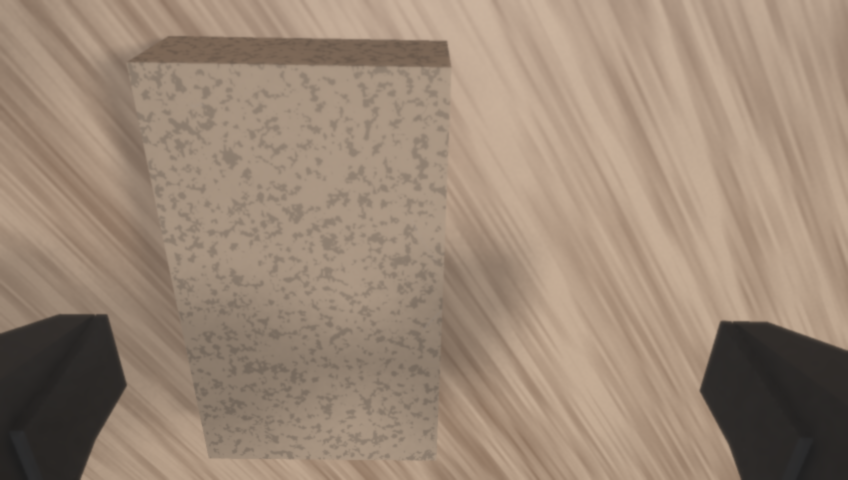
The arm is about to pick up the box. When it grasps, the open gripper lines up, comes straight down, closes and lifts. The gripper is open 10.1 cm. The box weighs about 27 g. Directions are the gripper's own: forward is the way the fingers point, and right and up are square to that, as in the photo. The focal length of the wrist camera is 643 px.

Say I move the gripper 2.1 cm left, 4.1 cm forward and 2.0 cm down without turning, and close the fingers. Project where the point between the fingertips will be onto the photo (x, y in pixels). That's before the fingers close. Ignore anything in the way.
(329, 307)

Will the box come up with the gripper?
Yes

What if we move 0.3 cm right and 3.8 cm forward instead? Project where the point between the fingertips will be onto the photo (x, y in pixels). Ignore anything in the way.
(428, 242)
